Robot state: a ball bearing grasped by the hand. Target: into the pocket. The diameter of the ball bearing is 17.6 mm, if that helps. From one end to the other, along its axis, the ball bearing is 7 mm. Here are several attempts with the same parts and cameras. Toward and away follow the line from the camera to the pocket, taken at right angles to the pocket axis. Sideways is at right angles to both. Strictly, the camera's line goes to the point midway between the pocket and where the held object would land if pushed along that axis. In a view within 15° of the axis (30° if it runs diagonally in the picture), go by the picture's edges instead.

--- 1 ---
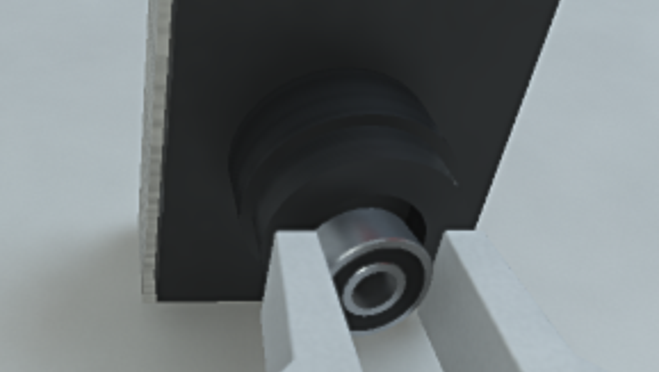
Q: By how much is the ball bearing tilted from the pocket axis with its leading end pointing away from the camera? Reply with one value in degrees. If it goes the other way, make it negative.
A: 1

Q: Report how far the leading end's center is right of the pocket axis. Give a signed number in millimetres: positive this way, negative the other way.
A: -2.4

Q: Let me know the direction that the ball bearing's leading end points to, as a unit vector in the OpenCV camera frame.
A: [-0.21, -0.48, 0.85]

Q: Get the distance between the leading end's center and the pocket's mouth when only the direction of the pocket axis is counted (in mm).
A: 3.6 mm

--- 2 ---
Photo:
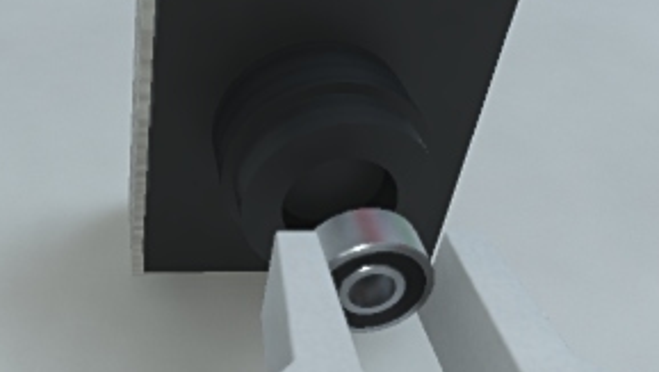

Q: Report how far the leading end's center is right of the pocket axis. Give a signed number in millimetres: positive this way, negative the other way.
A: -0.3

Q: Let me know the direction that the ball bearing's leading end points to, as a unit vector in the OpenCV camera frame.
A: [-0.07, -0.55, 0.83]

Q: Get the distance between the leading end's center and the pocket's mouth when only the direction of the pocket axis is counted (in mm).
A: 10.8 mm

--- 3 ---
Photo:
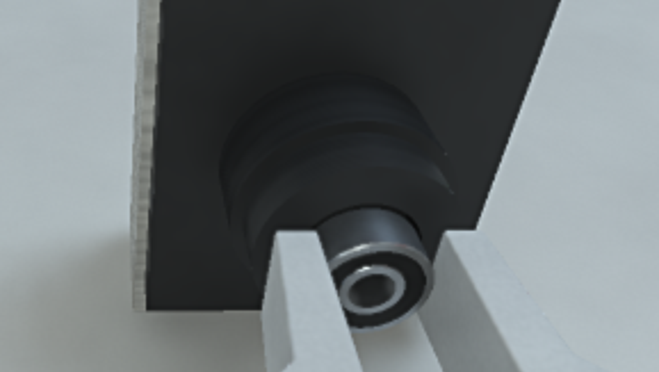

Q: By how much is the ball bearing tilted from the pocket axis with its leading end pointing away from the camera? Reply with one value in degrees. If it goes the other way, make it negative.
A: 0

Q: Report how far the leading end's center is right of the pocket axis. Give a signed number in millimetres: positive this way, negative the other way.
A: -0.2

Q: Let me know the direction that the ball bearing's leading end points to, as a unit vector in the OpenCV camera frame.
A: [-0.07, -0.56, 0.83]

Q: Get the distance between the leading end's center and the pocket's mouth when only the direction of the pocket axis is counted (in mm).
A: 0.2 mm

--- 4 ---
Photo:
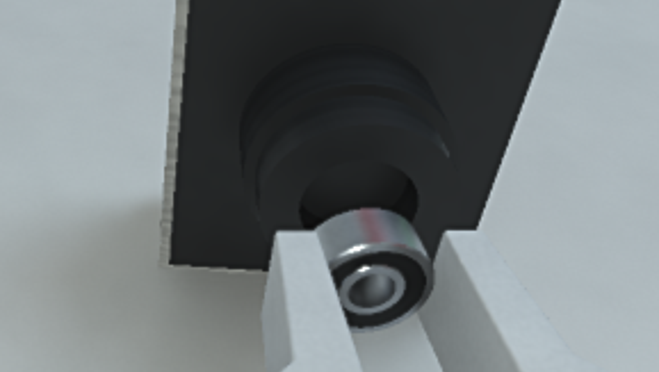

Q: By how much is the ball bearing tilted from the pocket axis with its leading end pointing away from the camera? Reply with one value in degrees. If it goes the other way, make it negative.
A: -2

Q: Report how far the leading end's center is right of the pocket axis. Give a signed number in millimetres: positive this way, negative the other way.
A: -1.8

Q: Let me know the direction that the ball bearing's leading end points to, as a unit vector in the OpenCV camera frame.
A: [-0.07, -0.56, 0.83]

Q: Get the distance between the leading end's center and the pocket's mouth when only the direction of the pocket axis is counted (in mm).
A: 10.7 mm
